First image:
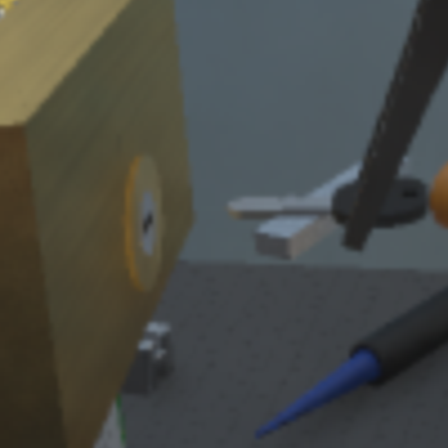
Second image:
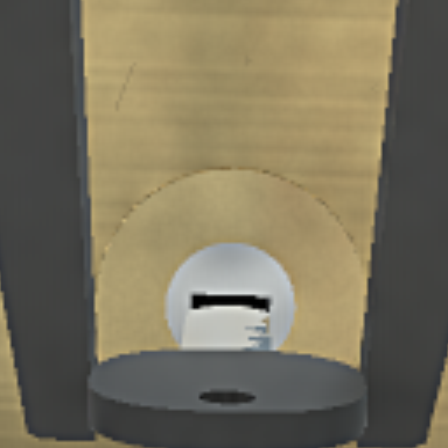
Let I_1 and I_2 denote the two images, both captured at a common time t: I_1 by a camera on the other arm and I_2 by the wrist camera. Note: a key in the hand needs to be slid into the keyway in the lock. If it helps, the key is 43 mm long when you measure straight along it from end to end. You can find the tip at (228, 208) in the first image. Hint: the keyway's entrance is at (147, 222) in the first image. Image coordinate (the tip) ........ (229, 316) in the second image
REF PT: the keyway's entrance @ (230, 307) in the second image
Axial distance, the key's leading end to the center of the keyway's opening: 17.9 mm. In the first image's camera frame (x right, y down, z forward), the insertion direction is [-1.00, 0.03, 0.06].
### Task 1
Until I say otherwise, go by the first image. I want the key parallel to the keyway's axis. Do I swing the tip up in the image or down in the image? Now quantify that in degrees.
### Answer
1° up
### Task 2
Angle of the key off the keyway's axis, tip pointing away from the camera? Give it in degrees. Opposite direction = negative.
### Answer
1
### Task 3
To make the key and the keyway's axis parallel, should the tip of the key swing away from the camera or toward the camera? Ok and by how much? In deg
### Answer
1° toward
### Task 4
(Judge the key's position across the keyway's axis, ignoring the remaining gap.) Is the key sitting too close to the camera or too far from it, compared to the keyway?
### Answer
Too close
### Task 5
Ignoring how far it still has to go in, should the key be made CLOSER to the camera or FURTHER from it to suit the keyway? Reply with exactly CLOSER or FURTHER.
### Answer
FURTHER
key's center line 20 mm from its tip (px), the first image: (321, 204)
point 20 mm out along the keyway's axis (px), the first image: (239, 220)
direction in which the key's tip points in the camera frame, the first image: [-1.00, 0.05, 0.08]
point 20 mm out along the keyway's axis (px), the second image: (232, 351)
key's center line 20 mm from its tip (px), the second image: (228, 360)
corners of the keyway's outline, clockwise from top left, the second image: (190, 293), (270, 296), (269, 320), (190, 317)
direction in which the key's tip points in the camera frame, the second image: [0.03, -0.34, 0.94]
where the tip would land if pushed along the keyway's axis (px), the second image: (227, 279)
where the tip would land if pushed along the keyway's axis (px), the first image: (146, 210)
